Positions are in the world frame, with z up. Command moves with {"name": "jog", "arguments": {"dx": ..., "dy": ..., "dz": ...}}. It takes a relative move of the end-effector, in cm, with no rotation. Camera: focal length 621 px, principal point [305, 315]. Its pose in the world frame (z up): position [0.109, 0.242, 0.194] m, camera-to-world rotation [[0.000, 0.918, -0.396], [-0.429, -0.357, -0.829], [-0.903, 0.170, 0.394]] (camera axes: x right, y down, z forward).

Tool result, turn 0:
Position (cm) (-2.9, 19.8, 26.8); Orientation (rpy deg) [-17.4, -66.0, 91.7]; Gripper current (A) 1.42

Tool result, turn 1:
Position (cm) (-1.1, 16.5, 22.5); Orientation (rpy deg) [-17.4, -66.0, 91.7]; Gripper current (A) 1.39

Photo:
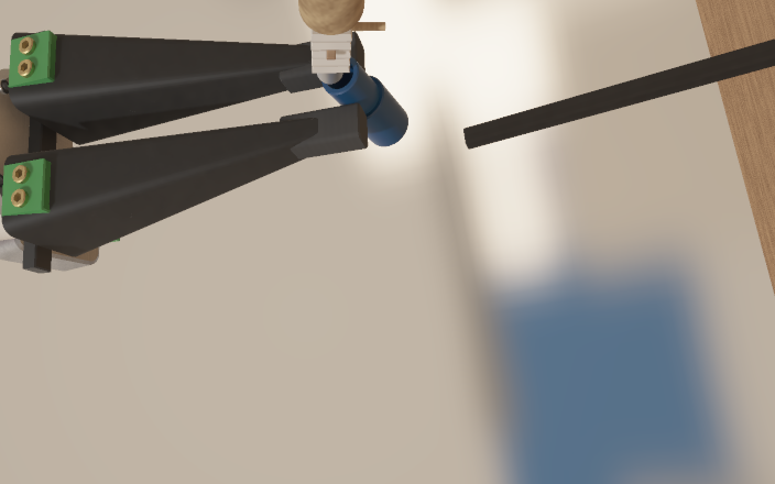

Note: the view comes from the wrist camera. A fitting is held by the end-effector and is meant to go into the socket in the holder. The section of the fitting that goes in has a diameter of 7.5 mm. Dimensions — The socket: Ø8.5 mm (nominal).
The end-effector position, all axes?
(-1.1, 16.5, 22.5)
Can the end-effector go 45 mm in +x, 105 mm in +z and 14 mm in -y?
{"name": "jog", "arguments": {"dx": 4.5, "dy": -1.4, "dz": 10.5}}
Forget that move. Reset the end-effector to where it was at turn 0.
{"name": "jog", "arguments": {"dx": -1.8, "dy": 3.3, "dz": 4.3}}
